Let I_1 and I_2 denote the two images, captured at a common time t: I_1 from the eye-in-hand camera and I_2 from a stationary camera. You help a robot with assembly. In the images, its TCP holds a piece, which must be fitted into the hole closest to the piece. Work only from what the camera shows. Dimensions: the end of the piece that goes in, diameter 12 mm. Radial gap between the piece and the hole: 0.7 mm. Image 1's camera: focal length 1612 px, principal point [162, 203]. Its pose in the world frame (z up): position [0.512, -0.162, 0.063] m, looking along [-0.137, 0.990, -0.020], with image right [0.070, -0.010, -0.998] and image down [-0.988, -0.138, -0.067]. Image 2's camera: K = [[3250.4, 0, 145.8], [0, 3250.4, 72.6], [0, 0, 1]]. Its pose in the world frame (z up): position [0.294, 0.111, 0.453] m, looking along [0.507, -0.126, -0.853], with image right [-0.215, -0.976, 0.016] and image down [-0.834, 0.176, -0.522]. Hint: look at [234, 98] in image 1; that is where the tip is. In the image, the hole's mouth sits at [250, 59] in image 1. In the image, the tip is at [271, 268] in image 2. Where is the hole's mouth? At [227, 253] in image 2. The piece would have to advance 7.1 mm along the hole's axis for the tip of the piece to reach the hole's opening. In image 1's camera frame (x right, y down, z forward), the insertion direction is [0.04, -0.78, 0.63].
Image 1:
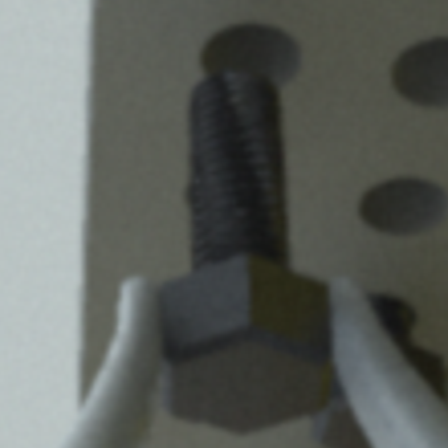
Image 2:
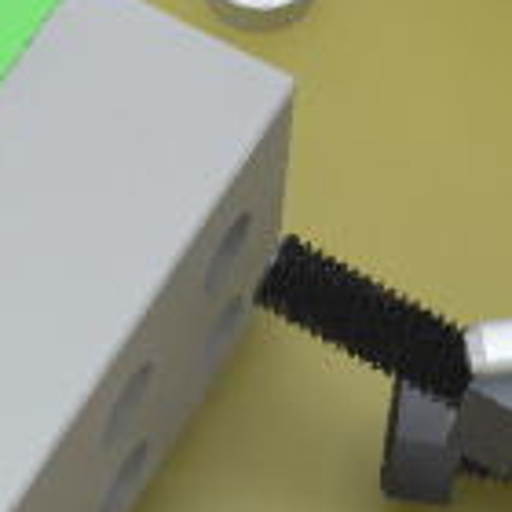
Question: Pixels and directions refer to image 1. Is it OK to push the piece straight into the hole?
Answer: Not yet. Tilt the piece's rear end 2° left, pivoting on its tip. Shift the piece 2 mm right. Then guide it straight in.

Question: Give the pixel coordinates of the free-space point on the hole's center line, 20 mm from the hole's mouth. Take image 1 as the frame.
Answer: [249, 178]

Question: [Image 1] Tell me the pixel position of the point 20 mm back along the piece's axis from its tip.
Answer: [239, 221]

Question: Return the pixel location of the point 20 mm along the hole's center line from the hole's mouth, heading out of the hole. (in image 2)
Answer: [351, 318]

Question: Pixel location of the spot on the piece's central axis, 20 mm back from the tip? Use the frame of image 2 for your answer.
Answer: [397, 336]

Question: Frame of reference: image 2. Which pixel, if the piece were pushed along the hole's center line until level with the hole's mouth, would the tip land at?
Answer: [227, 245]

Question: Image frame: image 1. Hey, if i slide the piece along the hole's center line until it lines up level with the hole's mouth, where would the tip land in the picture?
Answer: [235, 58]

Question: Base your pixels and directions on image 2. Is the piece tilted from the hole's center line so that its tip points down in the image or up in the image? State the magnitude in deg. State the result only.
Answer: Up, 1°
